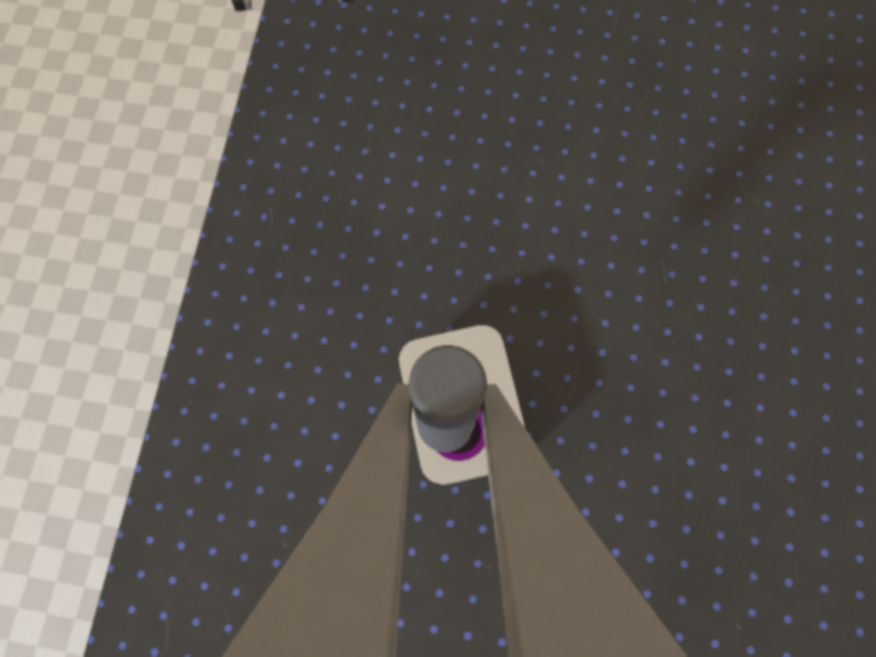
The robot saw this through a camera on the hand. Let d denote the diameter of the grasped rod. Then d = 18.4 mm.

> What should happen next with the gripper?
Tilt the grasped rod's rear end 2° left and 3° down in the image, pivoting on its tip. Shift the grasped rod 4.2 mm right and 5.1 mm up in the image. Then push it straight in.
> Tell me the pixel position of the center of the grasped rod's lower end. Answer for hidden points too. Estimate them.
(444, 424)
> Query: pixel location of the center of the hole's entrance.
(458, 430)
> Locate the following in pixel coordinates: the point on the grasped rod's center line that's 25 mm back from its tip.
(445, 411)
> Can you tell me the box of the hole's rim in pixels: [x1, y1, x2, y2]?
[435, 406, 481, 453]
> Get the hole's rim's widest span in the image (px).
47 px
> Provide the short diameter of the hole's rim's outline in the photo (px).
46 px
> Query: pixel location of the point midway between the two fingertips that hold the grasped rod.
(446, 393)
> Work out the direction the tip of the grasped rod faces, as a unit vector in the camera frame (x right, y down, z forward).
[0.00, 0.30, 0.95]
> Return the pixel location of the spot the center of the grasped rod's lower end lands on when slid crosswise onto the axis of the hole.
(457, 409)
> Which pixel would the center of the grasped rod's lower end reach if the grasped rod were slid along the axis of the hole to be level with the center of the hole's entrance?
(449, 441)
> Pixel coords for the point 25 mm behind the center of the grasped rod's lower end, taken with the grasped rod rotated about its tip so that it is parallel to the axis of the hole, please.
(442, 416)
